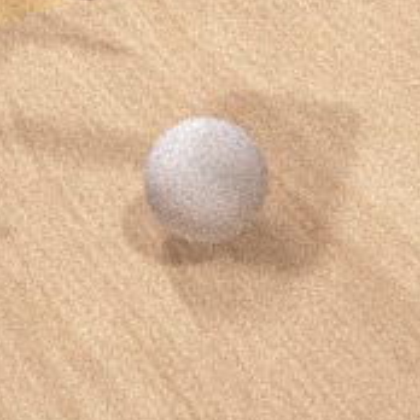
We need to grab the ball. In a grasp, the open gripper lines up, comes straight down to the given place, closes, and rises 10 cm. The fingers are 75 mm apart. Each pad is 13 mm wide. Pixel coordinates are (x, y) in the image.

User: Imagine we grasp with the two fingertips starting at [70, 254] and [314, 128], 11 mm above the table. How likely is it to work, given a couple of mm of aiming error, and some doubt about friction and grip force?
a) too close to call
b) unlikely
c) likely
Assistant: c
